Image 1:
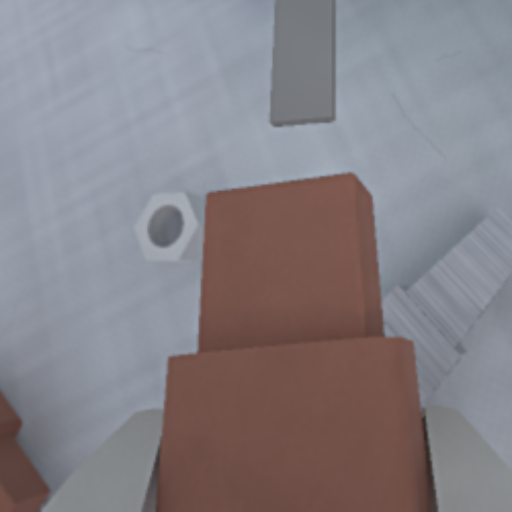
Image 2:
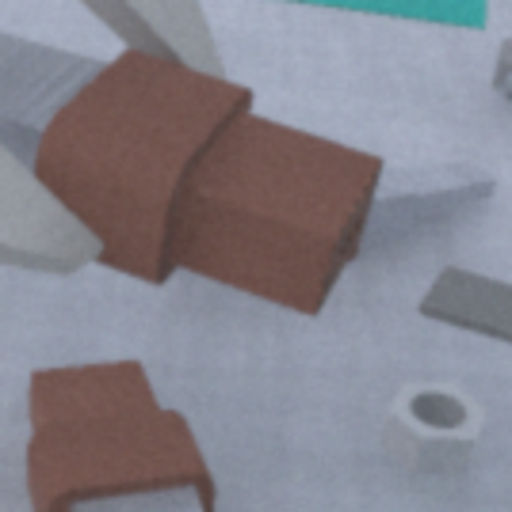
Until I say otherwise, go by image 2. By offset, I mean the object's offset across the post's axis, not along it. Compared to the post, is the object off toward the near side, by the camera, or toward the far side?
Toward the near side, 2.0 mm.
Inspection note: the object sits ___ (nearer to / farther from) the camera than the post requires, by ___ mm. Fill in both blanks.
Nearer to, 2.0 mm
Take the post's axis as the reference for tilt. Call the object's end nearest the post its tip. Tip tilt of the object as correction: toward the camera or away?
As correction, the tip should be tilted 8° toward the camera.
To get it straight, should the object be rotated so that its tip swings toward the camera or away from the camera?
Toward the camera
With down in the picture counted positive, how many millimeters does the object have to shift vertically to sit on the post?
3.0 mm
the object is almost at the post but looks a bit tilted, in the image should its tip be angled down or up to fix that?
its tip should be angled up.
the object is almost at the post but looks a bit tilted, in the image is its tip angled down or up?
its tip is angled down.
